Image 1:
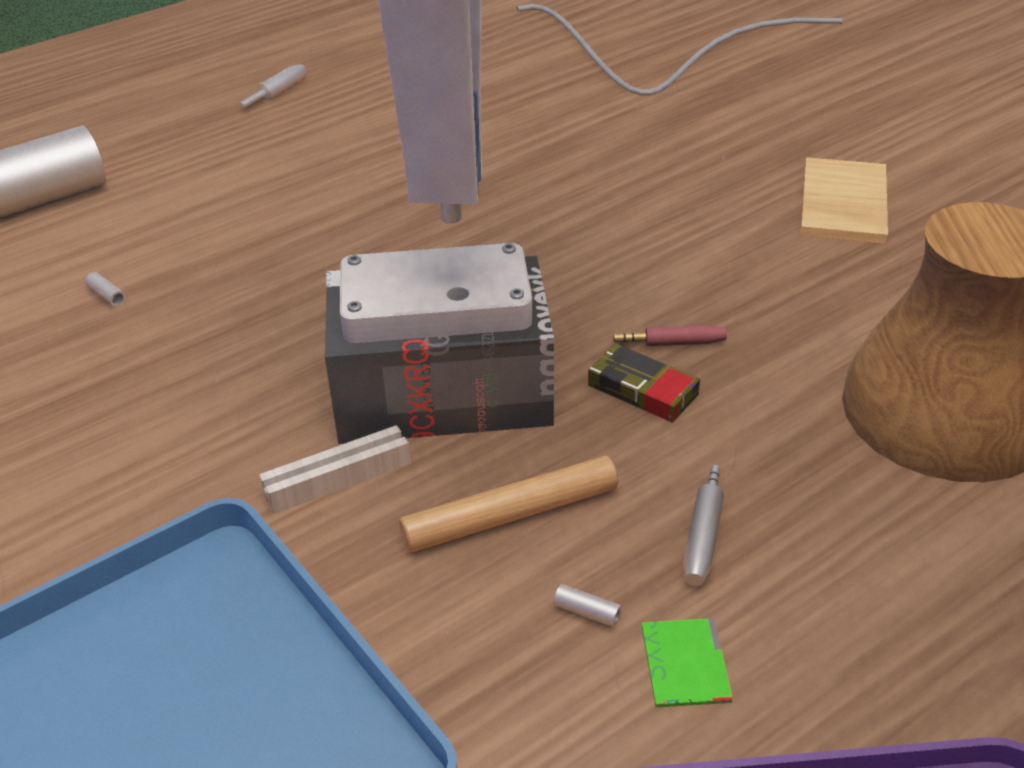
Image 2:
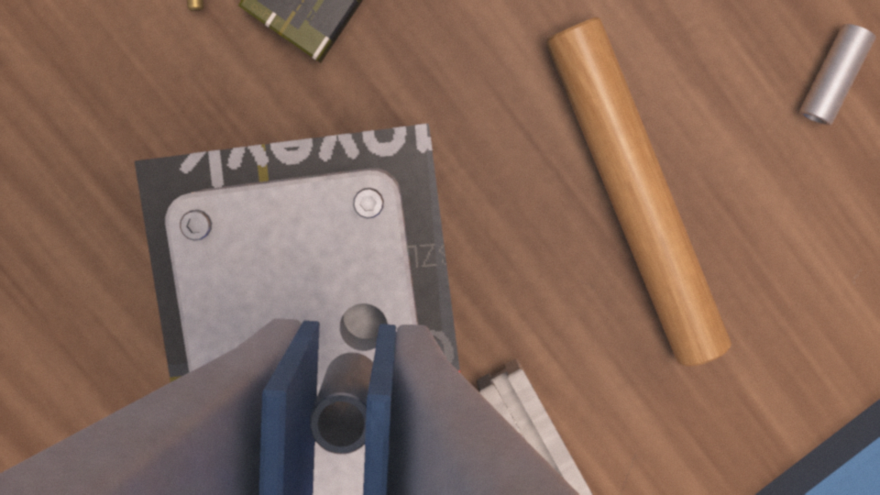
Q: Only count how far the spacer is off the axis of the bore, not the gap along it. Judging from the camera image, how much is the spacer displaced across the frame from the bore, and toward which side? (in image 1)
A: 1 mm toward the left
